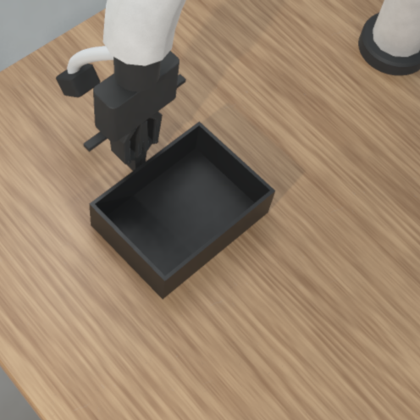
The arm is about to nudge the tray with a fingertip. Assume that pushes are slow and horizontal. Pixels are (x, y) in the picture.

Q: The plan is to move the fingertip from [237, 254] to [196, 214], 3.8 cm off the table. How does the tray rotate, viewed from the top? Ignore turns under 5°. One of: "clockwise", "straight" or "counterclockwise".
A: straight
